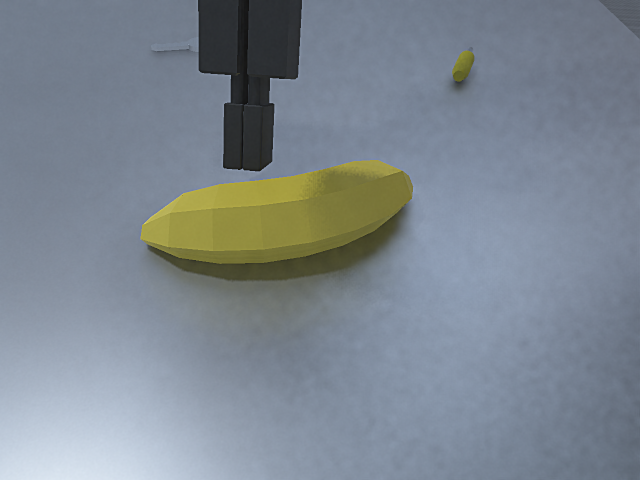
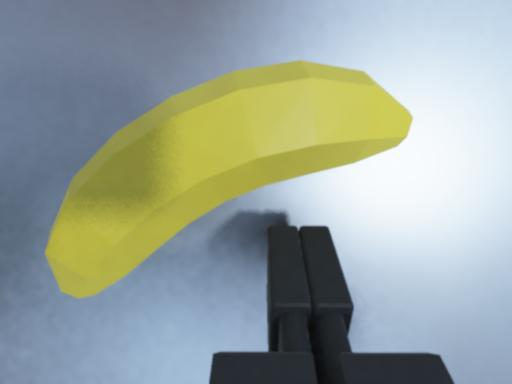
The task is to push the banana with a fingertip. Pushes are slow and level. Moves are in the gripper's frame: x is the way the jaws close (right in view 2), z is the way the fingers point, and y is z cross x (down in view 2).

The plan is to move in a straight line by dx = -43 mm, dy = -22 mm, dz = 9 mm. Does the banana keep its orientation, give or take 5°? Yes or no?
No
